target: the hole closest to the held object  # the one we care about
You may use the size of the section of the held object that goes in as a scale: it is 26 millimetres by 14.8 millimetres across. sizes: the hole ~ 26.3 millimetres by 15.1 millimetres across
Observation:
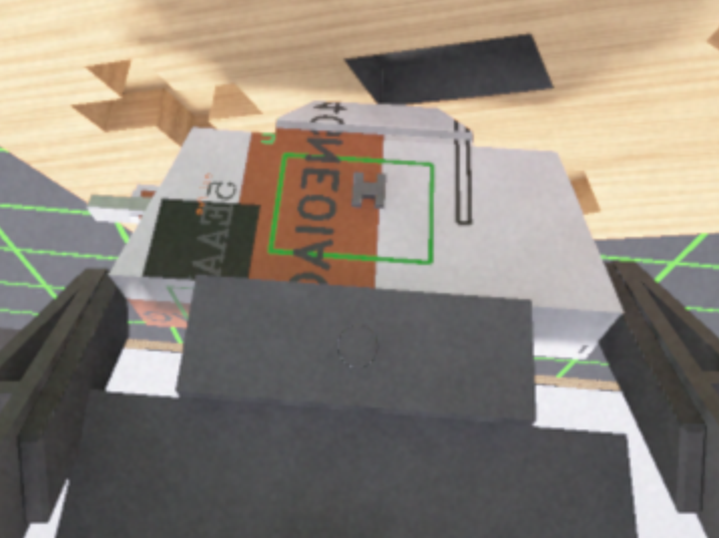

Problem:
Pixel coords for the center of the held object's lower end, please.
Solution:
[375, 120]

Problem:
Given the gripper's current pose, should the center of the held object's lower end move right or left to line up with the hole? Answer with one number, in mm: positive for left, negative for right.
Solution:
-10

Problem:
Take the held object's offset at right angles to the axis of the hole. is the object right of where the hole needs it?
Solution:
no

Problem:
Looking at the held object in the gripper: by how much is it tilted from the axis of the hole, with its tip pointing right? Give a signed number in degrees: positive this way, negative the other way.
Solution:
0.0

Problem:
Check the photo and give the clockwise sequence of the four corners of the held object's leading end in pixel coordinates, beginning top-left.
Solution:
[313, 100], [439, 107], [434, 139], [316, 132]

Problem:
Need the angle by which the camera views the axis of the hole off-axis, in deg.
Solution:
60.1 degrees

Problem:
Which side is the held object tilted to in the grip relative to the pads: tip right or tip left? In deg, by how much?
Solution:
right, 5.0 degrees

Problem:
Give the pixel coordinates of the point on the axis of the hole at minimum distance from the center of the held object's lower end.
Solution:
[449, 106]

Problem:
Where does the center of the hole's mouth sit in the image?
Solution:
[449, 73]

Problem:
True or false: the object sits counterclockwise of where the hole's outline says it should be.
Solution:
False.

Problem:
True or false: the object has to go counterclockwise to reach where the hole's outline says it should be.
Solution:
True.

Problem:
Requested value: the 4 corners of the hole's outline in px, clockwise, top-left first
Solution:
[342, 58], [531, 32], [554, 88], [379, 108]

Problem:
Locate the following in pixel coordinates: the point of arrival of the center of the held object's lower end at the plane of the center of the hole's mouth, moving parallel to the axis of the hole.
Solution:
[377, 88]

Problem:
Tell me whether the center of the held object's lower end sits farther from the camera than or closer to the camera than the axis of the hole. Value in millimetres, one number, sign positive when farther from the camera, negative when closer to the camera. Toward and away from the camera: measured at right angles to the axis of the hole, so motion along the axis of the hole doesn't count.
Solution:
5

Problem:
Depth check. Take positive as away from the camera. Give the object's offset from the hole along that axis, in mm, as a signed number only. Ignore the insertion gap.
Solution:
+5

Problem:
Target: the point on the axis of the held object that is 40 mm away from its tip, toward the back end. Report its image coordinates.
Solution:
[354, 442]

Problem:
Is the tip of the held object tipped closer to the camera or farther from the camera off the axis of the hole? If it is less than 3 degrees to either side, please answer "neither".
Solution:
neither
